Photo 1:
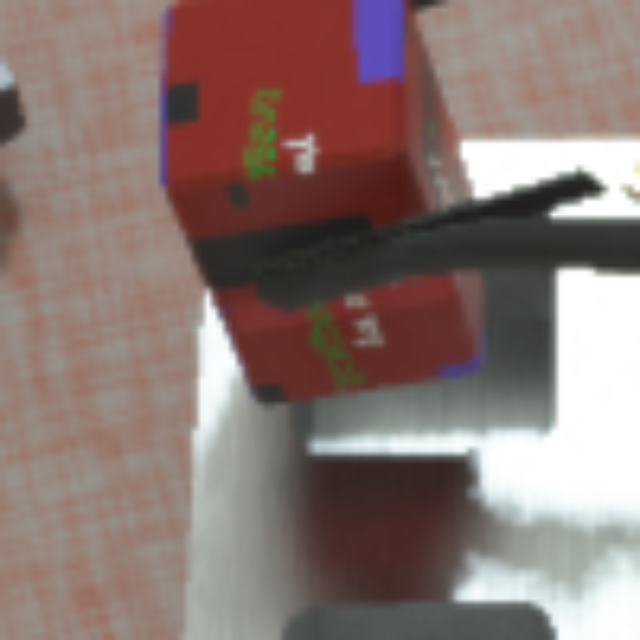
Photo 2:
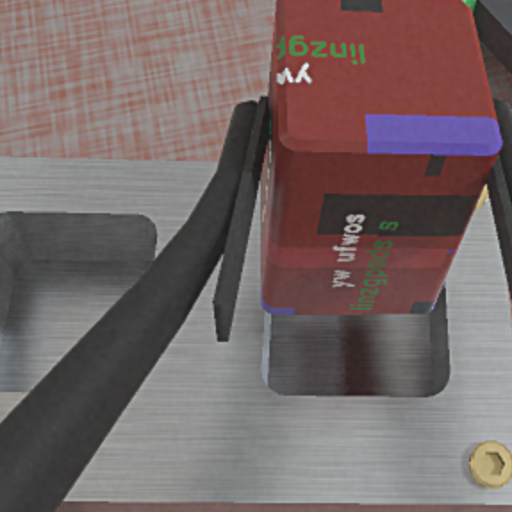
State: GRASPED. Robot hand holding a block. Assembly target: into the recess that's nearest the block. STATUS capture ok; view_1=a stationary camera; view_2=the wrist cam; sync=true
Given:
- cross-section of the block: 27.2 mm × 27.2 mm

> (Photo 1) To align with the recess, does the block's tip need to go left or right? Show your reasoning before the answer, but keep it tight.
Leading end at (367, 299), recess at (427, 334)
Gap along the axis ≈ 12.8 mm
Pushed straight in, it lands at (376, 355)
Its miss has a component of 53.7 px left
Scale that way ≈ 8.53 px/mm
Offset = 53.7 / 8.53 = 6.3 mm
So: right

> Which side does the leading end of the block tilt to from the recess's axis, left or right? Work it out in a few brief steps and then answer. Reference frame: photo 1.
Leading end at (367, 299)
30 mm back along its center line: (307, 143)
If it were straight, that would be at (346, 159)
The difference has a component of 36.8 px left
At about 9.06 px/mm, that's 36.8 / 9.06 = 4.1 mm
Its tail end leans asin(4.1 / 30) = 8° that way, so its leading end points right
So: right

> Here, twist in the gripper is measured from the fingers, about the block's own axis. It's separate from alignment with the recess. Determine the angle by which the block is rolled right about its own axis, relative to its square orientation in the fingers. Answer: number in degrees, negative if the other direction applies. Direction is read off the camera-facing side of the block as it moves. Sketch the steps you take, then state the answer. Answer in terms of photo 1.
Across its leading end, its midline runs from (261, 316) to (474, 282)
Square in the fingers, that would run from (261, 308) to (474, 289)
So it's rolled about 5° right
So: 5

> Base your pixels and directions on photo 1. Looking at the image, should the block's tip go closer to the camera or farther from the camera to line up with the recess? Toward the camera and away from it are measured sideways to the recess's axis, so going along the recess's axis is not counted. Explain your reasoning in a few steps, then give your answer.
Photo 1: leading end at (367, 299), recess at (427, 334)
Photo 2: leading end at (343, 240), recess at (356, 302)
Let g be the gap along the axis, d the offset away from photo 1's camera, and s the offset to the right in photo 1
s ≈ -6.3 mm
In photo 1 it looks 5.0 mm out along the axis: 0.52 g + 0.86 d + 0.01 s = 5.0
In photo 2 it looks -3.6 mm across the axis (right is positive): 0.96 d + 0.29 s = -3.6
Solving: g = 12.8 mm, d = -1.8 mm
So: farther

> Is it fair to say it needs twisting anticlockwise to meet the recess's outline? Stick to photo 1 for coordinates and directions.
No

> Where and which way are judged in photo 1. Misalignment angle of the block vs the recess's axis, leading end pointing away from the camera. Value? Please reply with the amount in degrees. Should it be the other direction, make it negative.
-6

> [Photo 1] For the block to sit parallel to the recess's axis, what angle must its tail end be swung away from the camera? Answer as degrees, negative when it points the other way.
-6
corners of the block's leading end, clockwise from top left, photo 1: (261, 229), (472, 196), (477, 371), (261, 405)
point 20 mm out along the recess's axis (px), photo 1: (415, 245)
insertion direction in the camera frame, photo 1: [-0.01, 0.60, 0.80]
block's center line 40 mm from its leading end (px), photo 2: (381, 77)
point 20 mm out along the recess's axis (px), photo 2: (362, 258)
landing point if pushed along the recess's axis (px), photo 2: (340, 269)

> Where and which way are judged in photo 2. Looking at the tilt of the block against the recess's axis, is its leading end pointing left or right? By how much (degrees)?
left, 4°

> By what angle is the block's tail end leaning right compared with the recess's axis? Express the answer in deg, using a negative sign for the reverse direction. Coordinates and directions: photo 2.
4

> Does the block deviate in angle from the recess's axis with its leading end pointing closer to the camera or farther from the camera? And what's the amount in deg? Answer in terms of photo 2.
closer, 9°
